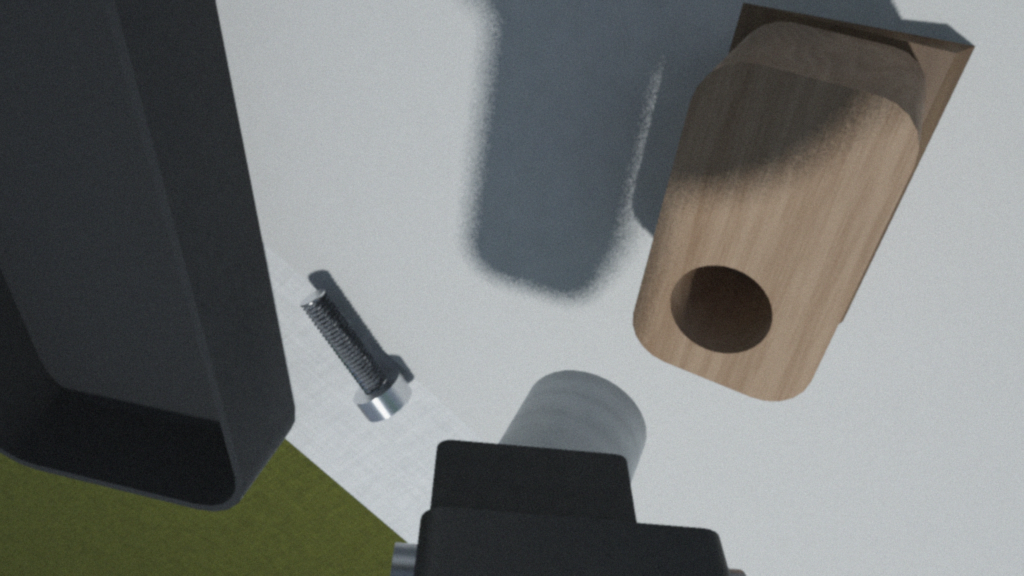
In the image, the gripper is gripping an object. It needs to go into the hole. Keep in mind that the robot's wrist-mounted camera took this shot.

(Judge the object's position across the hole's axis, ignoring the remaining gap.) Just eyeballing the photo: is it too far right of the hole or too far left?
It's too far left.
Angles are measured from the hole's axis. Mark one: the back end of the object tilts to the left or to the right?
right
